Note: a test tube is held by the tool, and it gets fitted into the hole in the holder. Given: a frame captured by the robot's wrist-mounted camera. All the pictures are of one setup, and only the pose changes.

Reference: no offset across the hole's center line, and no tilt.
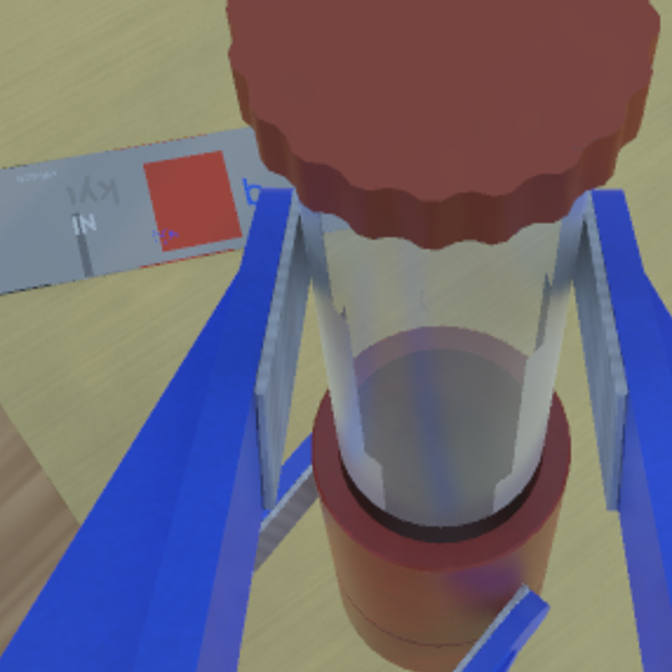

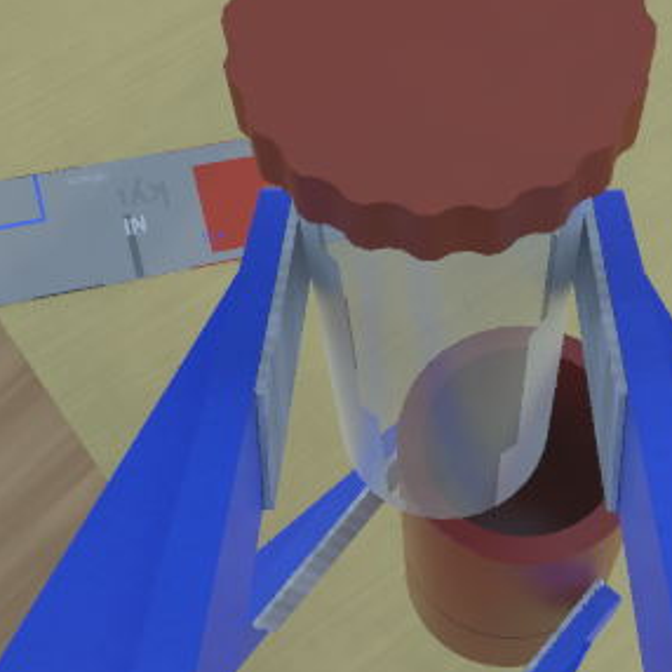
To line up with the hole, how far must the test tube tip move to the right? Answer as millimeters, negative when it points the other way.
10.7
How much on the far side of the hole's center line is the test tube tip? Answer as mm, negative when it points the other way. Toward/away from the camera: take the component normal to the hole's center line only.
-2.2
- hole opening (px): x=522, y=439

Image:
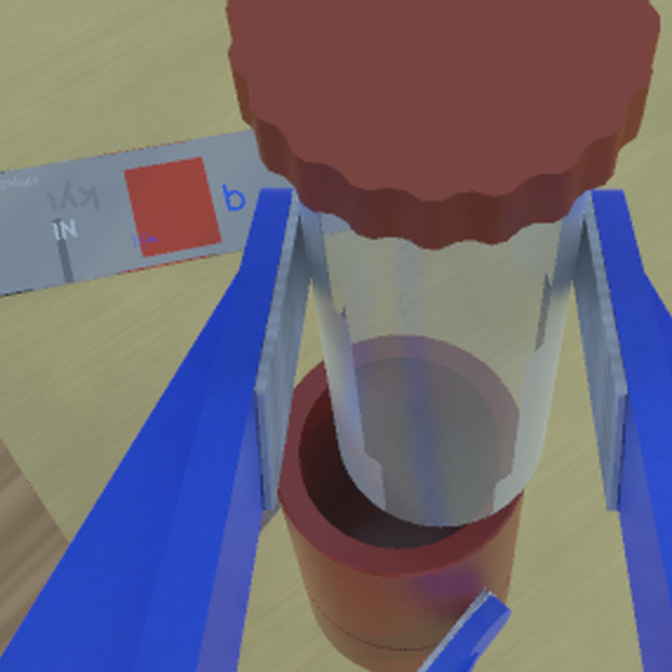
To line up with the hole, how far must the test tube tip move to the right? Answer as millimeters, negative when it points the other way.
-5.6
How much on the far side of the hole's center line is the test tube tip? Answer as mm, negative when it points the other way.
-0.5
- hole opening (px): x=400, y=450
